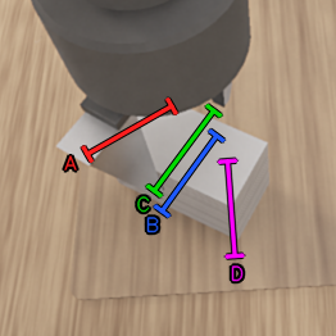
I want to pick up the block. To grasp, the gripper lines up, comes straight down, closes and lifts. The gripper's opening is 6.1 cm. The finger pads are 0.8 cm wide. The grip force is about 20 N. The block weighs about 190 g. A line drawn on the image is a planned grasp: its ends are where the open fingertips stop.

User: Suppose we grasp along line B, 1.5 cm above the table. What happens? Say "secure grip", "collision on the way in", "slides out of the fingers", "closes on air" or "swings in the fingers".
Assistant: secure grip
